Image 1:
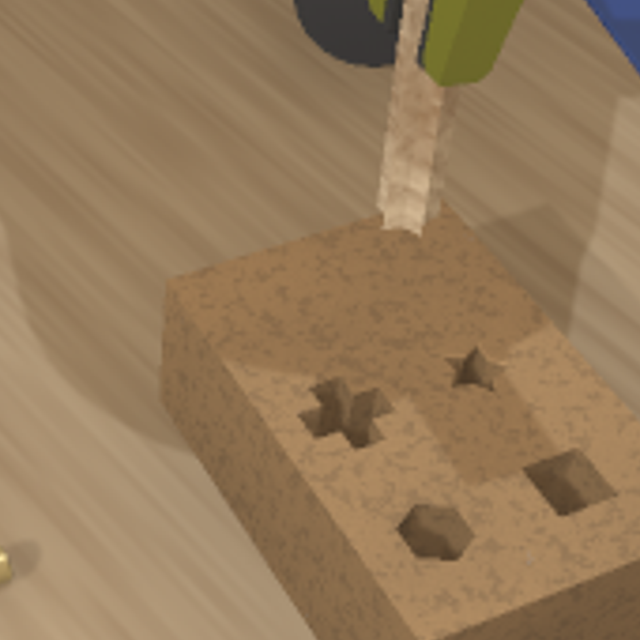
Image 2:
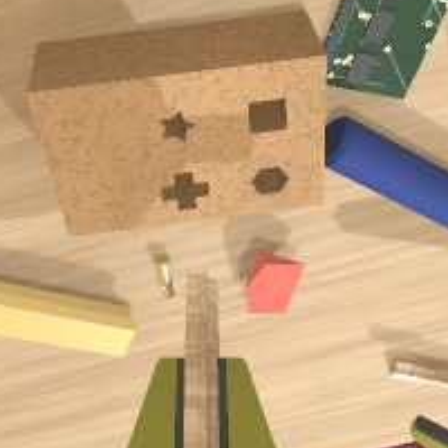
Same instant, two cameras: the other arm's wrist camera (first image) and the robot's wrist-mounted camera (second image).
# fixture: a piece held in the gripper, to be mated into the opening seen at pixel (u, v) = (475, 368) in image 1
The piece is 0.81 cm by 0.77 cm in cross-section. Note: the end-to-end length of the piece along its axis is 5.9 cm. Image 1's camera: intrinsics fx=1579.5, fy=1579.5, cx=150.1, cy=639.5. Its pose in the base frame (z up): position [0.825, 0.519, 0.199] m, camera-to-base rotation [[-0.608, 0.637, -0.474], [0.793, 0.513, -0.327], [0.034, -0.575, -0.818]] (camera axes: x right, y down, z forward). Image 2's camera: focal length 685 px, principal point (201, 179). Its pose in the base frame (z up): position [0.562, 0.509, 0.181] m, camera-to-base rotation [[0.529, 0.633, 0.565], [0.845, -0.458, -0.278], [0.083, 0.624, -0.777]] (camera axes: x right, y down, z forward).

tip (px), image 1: (406, 217)
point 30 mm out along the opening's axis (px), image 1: (520, 211)
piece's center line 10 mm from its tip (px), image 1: (416, 149)
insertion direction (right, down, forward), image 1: [-0.03, 0.57, 0.82]
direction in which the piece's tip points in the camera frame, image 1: [0.00, 0.63, 0.77]
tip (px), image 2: (200, 280)
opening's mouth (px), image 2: (176, 127)
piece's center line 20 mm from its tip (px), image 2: (200, 346)
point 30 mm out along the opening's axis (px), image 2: (183, 199)
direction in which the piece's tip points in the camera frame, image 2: [0.00, -0.63, 0.77]
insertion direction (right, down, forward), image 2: [-0.08, -0.62, 0.78]
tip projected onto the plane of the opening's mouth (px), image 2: (190, 185)
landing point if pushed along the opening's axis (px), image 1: (364, 416)
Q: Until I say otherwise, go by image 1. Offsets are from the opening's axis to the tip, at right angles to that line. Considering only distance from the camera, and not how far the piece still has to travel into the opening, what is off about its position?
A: It is too close to the camera
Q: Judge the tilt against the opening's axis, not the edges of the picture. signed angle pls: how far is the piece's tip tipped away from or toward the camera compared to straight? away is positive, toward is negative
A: -3.5°
